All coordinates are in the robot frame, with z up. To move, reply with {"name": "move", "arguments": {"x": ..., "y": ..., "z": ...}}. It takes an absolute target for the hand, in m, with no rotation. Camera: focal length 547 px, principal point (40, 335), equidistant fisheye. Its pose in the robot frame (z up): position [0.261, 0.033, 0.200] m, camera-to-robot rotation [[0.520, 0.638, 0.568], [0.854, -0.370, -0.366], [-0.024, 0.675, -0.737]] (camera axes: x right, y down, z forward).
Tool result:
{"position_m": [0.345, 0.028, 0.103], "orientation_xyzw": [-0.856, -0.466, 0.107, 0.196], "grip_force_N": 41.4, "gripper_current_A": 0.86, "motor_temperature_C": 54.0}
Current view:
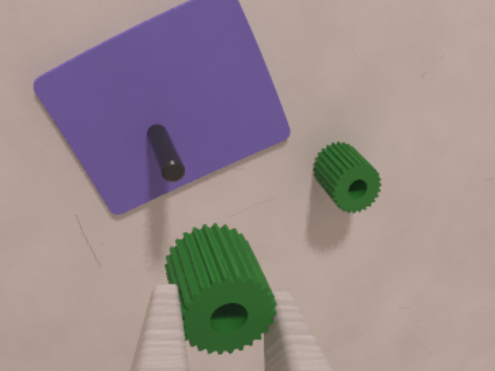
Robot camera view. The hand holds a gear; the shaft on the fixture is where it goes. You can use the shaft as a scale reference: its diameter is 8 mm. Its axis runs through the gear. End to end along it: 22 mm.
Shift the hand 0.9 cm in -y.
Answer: {"name": "move", "arguments": {"x": 0.345, "y": 0.019, "z": 0.103}}
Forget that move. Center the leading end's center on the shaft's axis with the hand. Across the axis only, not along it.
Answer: {"name": "move", "arguments": {"x": 0.345, "y": 0.028, "z": 0.103}}
